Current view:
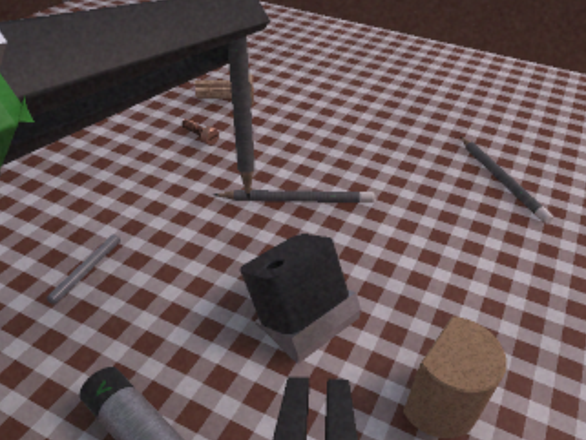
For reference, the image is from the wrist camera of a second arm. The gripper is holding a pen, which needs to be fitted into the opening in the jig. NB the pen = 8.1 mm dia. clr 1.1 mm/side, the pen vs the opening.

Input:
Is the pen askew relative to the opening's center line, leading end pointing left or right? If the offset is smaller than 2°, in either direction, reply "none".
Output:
left
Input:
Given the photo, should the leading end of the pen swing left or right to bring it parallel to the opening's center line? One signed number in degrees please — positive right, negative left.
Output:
+14.3
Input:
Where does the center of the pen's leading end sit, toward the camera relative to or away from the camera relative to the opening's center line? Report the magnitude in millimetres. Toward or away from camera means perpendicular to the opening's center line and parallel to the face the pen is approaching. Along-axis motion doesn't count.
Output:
Can't tell exactly from this view: probably between 13.0 mm toward and 1.0 mm toward. I'd look again from closer, or from another side.
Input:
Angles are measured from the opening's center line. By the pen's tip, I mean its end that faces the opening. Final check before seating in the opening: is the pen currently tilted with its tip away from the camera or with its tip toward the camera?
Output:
It is tilted with its tip 13.9° away from the camera.
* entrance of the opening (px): (274, 264)
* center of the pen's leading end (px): (248, 199)
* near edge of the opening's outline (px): (275, 267)
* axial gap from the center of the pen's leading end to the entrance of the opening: 39.2 mm
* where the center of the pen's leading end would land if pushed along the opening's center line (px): (274, 269)
